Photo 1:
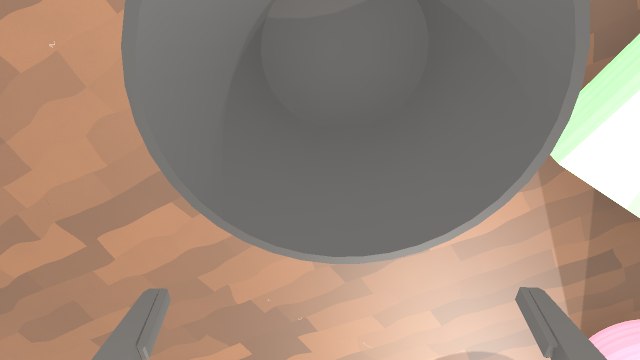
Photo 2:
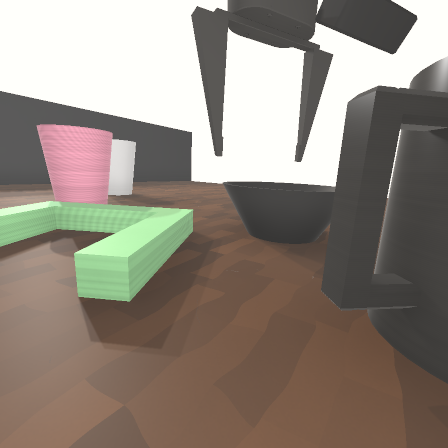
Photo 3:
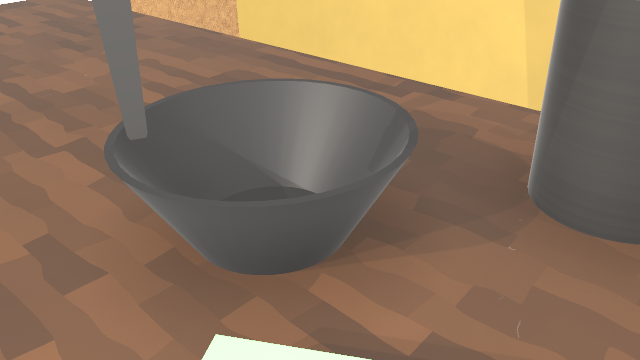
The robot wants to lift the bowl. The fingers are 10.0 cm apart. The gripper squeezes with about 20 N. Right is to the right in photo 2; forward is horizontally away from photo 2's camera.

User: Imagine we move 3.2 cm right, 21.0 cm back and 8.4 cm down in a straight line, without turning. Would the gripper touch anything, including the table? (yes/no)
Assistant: yes
